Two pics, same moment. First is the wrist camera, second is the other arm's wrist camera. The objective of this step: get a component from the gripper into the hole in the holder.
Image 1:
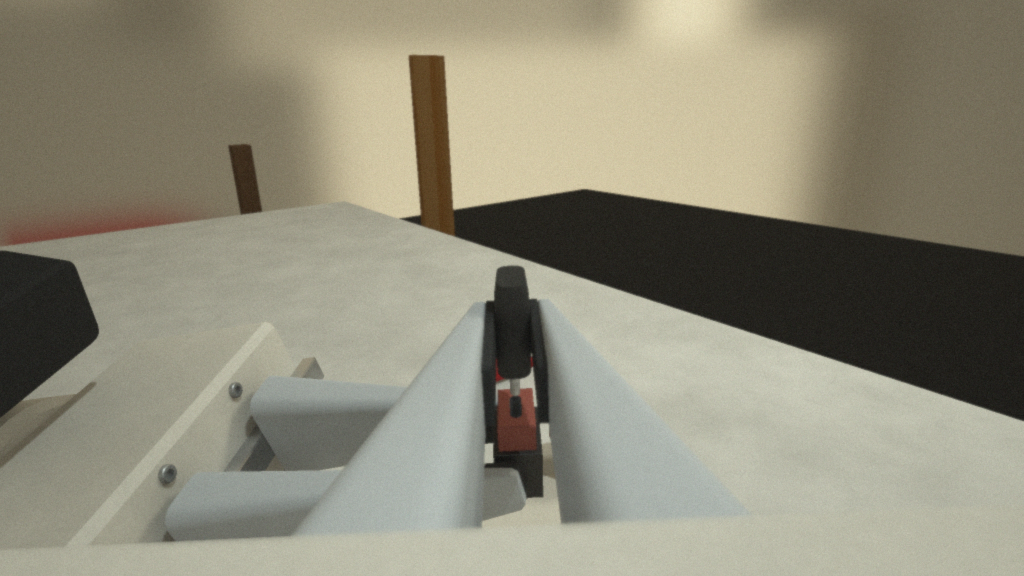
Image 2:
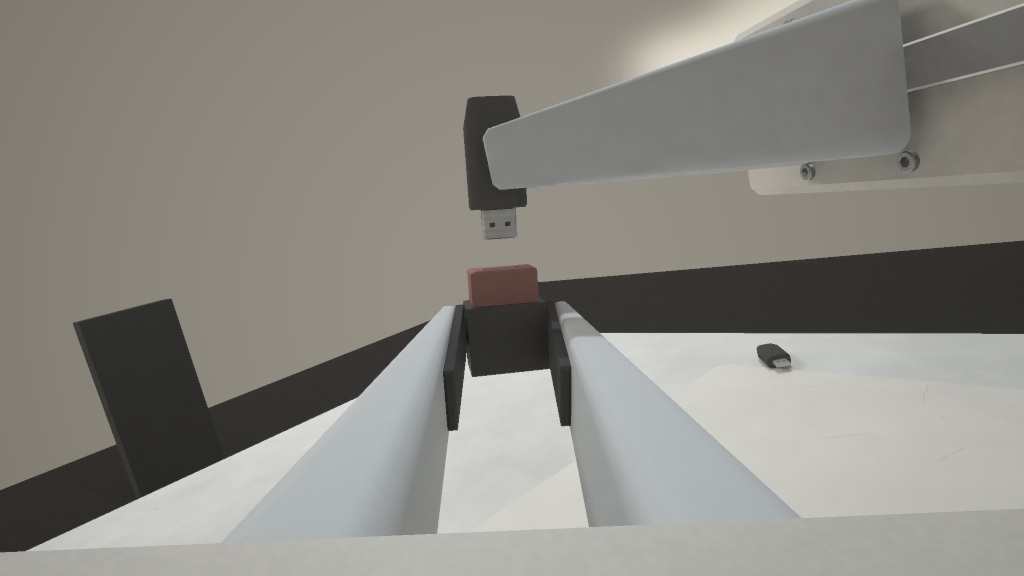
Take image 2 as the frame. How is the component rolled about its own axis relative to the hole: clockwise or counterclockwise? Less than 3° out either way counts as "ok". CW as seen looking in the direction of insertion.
ok

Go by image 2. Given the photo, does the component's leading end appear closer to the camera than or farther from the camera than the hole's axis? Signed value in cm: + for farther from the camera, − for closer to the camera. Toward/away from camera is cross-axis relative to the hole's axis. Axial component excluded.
0.01
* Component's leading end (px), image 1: (514, 386)
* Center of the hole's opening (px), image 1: (515, 406)
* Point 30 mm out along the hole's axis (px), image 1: (511, 308)
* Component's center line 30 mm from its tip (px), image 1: (511, 282)
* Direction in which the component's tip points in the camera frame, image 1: [0.03, 0.88, 0.48]
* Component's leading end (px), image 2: (500, 238)
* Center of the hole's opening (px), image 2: (501, 268)
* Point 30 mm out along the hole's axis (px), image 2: (492, 138)
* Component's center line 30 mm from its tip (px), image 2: (491, 106)
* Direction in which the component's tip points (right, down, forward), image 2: [0.06, 0.99, 0.14]
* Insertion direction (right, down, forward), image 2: [0.06, 0.99, 0.14]
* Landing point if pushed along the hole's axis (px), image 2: (502, 267)
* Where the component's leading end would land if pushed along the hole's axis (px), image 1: (515, 407)
